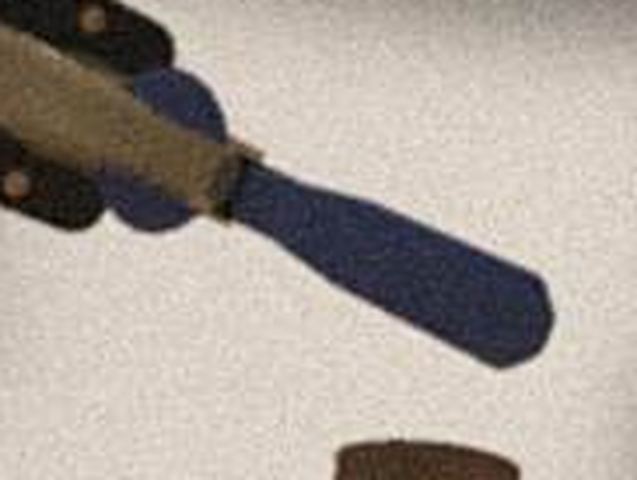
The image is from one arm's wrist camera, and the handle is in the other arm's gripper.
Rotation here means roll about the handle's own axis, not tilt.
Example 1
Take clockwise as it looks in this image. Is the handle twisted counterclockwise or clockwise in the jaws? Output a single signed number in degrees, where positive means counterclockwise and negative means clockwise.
5.4

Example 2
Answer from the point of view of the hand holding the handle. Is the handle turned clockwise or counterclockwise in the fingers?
clockwise

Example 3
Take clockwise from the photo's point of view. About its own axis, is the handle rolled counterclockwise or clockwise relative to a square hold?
counterclockwise

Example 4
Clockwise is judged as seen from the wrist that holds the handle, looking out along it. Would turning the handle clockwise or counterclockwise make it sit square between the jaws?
counterclockwise
